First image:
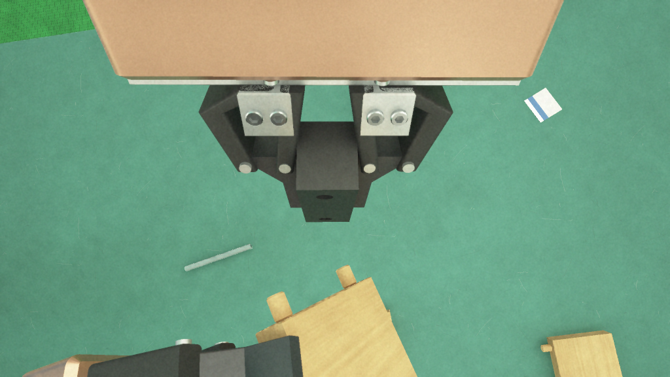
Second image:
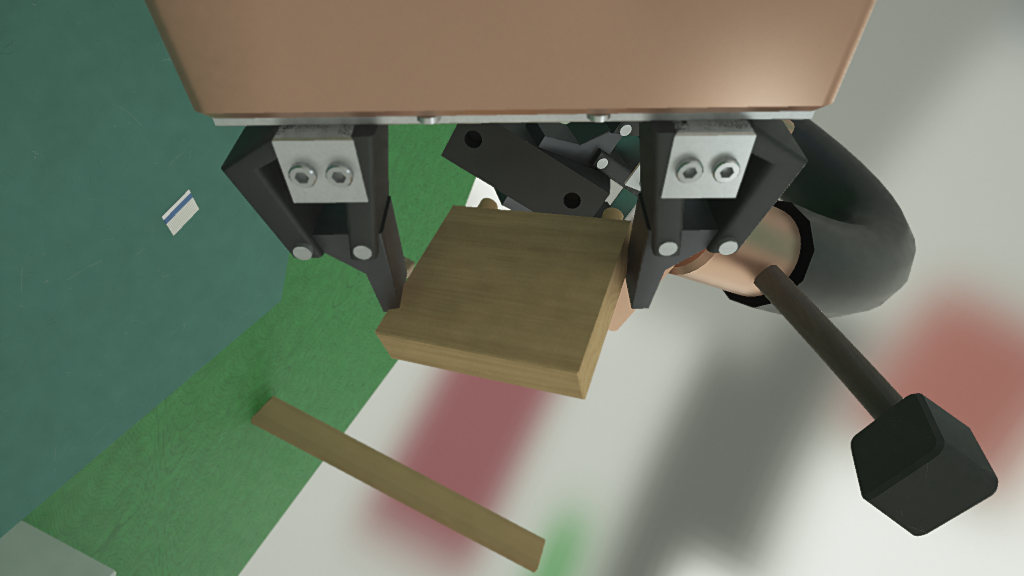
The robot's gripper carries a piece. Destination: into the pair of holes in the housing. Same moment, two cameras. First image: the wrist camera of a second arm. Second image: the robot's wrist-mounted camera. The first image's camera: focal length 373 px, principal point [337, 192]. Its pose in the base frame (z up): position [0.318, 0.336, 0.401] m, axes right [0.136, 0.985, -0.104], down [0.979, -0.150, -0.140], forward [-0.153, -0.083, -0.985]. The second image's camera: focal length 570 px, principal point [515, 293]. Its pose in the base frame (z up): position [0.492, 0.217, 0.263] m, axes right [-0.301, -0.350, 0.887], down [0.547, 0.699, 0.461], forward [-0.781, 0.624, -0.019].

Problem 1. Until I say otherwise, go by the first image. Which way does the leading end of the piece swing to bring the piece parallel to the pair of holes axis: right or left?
right

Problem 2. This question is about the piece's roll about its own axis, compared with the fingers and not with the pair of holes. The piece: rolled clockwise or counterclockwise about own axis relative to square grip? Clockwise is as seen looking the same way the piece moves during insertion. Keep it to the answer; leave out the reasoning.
counterclockwise

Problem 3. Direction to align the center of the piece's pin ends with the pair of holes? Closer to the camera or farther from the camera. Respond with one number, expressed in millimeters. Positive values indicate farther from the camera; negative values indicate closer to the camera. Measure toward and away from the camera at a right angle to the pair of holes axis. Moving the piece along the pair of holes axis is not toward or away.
11.8

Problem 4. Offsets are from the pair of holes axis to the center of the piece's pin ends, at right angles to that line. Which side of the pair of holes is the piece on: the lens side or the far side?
the lens side

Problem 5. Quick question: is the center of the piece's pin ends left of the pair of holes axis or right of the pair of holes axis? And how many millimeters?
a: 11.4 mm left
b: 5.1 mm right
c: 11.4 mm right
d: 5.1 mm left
d

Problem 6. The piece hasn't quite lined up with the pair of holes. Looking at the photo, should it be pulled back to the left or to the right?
It should be pulled back to the right.

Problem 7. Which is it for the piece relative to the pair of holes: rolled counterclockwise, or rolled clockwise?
counterclockwise

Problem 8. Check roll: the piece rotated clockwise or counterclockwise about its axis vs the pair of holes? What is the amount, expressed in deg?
counterclockwise, 38°

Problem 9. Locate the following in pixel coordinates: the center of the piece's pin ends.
[312, 279]

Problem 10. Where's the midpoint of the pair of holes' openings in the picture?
[325, 209]

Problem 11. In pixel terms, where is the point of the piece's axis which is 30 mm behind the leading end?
[345, 355]

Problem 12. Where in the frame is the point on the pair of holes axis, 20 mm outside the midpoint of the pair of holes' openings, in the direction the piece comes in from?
[325, 255]

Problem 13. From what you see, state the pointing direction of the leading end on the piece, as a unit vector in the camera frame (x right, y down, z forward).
[-0.41, -0.88, 0.22]

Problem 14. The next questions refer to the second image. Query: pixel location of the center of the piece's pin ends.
[549, 208]

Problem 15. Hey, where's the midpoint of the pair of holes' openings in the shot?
[523, 170]

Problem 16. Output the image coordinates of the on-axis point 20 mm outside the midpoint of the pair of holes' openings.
[515, 190]

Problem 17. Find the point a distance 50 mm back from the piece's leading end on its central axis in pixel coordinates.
[492, 327]

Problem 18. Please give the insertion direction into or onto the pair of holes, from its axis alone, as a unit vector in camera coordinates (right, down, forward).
[0.15, -0.52, 0.84]

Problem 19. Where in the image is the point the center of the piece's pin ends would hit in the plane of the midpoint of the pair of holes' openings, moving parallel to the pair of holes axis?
[557, 176]

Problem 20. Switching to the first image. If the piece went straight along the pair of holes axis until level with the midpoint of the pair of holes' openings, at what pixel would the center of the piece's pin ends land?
[313, 203]

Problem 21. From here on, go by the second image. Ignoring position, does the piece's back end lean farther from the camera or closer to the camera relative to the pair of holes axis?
farther

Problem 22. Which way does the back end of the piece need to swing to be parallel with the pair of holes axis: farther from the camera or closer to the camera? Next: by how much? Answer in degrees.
closer, 23°

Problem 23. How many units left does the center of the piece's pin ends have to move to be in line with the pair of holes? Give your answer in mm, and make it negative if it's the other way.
12.7

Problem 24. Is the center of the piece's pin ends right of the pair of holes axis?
yes
